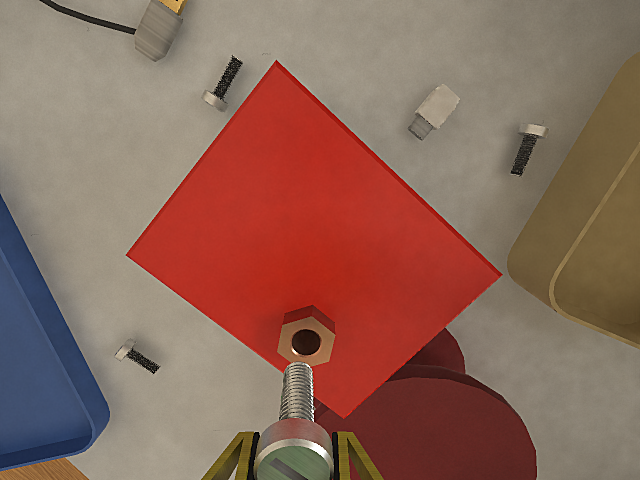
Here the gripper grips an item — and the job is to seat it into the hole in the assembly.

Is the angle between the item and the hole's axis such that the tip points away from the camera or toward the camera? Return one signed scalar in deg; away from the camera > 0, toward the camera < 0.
0

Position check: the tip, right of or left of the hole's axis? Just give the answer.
Left

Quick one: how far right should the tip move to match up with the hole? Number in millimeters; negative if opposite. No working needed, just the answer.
+1.4

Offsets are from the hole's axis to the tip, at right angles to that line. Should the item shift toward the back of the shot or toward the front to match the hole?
Toward the front

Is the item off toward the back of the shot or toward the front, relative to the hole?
Toward the back
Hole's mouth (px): (306, 343)
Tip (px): (298, 373)
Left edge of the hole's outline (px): (291, 342)
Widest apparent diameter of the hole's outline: 29 px
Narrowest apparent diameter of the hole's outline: 26 px
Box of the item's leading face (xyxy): [284, 361, 312, 385]
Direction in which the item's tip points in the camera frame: [-0.03, -0.26, 0.96]
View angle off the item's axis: 36°
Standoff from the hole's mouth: 13.7 mm
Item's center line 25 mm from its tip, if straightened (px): (290, 453)
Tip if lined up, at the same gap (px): (303, 371)
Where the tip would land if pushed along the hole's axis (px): (301, 344)
